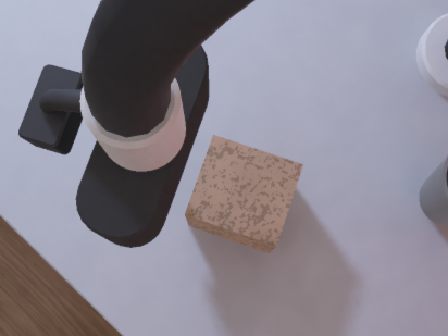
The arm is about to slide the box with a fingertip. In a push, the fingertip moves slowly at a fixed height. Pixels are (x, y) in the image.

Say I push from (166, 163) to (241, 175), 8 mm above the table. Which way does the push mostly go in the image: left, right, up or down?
right

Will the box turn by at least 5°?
Yes
